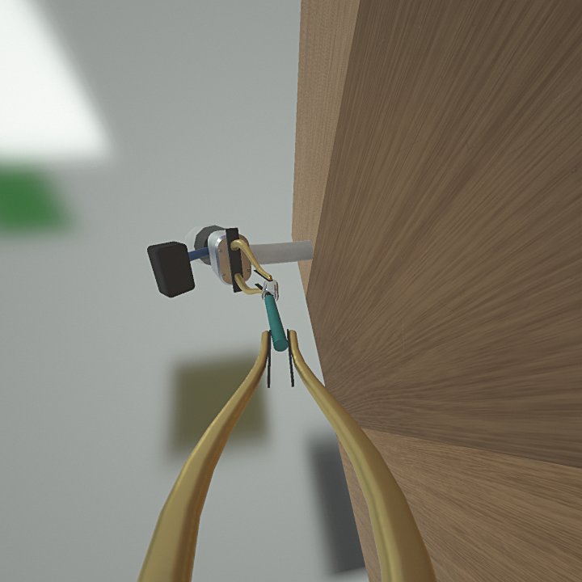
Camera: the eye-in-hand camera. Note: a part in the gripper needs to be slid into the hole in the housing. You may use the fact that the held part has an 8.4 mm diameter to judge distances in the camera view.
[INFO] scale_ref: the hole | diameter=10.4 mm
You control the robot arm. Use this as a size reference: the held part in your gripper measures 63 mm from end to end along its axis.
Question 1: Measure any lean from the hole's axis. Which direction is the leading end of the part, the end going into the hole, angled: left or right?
left
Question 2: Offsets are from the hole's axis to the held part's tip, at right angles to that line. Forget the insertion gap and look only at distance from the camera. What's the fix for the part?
Move it away from the camera.
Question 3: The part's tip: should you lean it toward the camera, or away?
toward
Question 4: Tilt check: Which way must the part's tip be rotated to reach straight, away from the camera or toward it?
The tip must be rotated 2° toward the camera.
